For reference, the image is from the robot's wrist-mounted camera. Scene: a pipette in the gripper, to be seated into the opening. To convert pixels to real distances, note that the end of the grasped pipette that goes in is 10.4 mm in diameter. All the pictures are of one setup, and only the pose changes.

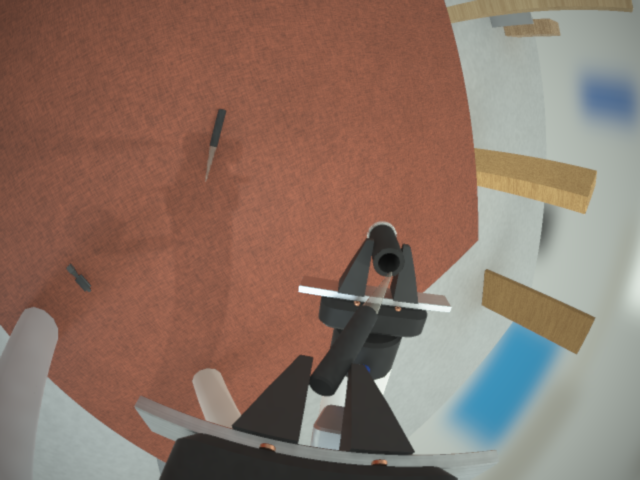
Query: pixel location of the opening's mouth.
[389, 263]
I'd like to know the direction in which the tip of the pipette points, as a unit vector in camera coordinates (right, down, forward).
[0.45, -0.33, 0.83]

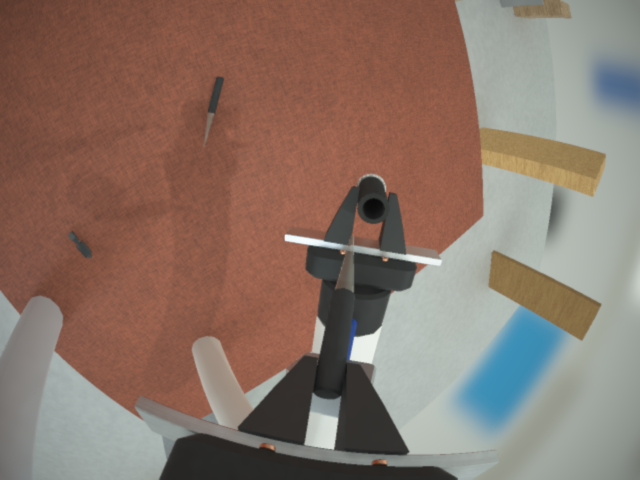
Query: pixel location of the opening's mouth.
[373, 208]
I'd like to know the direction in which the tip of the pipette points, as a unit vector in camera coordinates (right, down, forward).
[0.17, -0.60, 0.78]

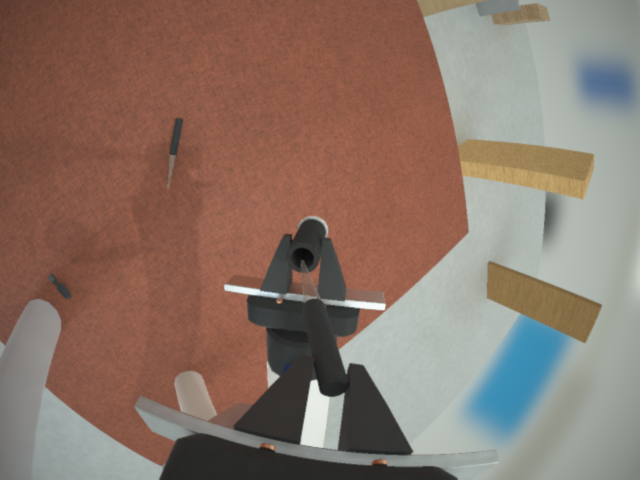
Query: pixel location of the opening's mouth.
[302, 258]
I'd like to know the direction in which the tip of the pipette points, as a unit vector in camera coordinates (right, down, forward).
[-0.17, -0.41, 0.90]

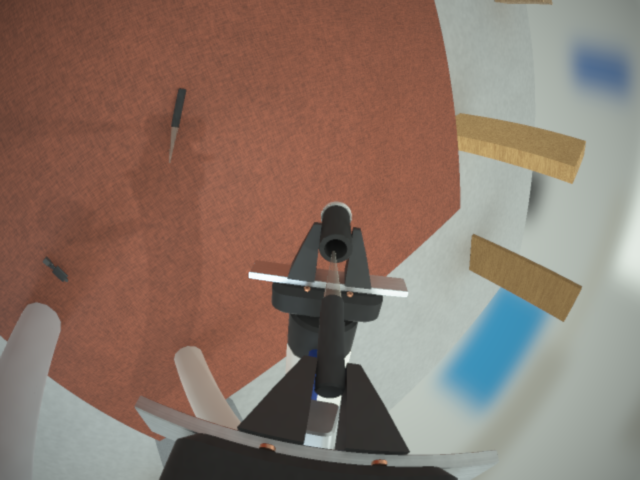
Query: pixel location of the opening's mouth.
[335, 249]
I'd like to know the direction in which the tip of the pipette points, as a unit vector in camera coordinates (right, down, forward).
[0.05, -0.48, 0.87]

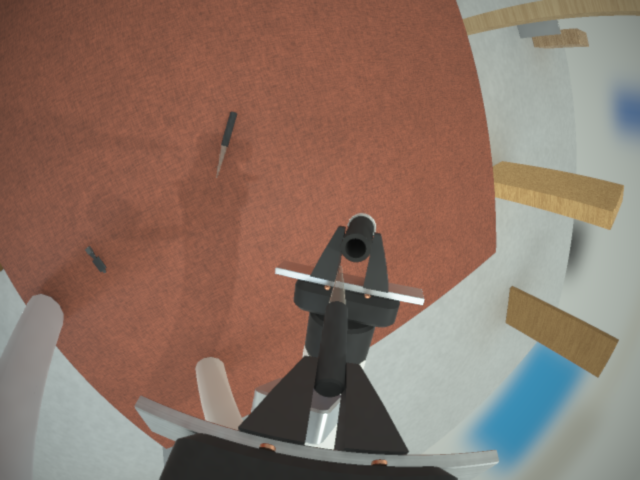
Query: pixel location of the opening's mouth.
[355, 248]
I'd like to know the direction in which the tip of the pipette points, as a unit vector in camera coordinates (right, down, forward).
[0.10, -0.37, 0.92]

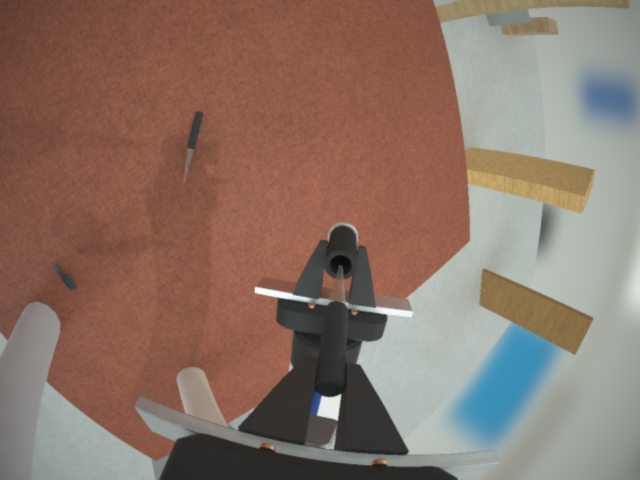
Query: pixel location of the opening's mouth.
[340, 265]
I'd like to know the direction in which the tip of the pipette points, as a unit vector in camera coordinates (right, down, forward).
[0.10, -0.37, 0.92]

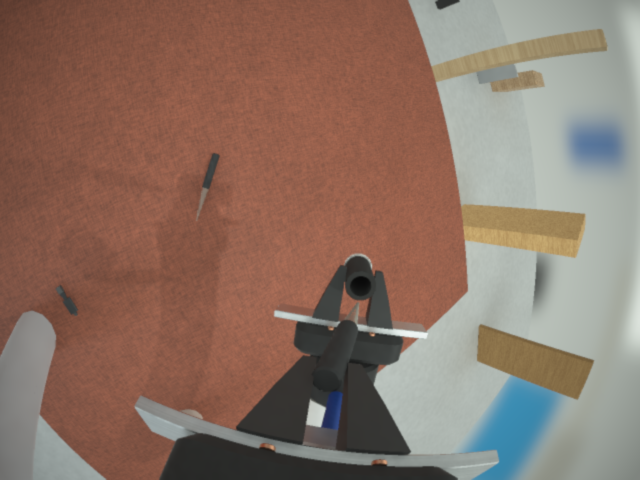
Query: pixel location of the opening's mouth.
[360, 286]
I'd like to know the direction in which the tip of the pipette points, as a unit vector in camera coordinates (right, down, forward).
[0.24, -0.07, 0.97]

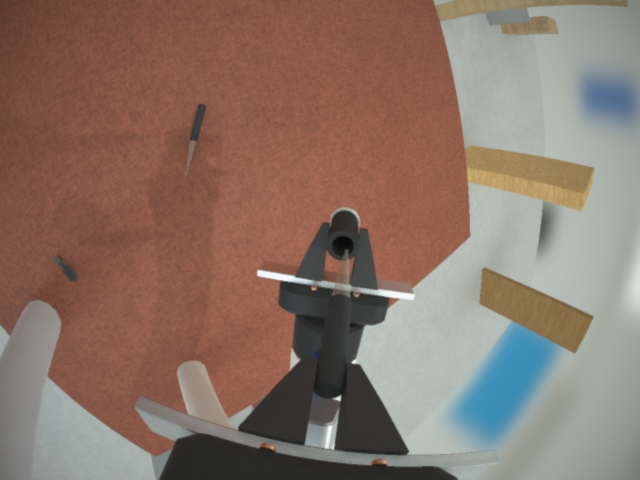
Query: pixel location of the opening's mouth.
[342, 246]
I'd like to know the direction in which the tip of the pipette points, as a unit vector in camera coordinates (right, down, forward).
[0.14, -0.50, 0.86]
